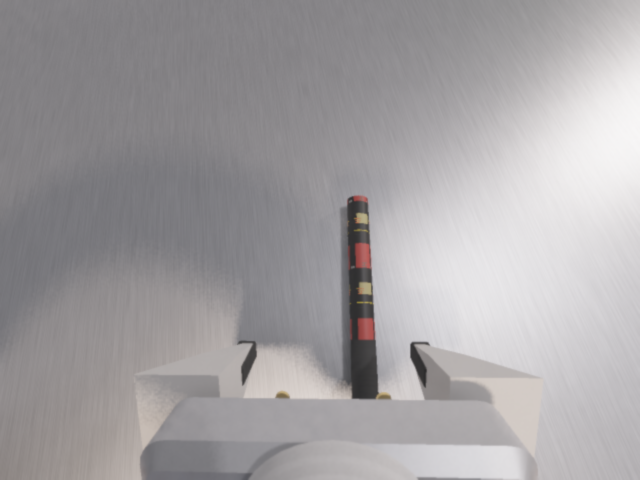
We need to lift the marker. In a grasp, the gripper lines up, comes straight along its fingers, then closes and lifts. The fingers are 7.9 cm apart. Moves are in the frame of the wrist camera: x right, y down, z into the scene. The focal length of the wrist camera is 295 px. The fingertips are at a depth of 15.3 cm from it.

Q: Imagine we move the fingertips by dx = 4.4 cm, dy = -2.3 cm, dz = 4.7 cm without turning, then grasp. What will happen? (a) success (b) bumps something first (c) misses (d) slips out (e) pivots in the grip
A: a

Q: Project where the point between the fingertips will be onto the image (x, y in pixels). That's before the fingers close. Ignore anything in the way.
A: [395, 289]

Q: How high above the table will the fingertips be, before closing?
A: 0.7 cm
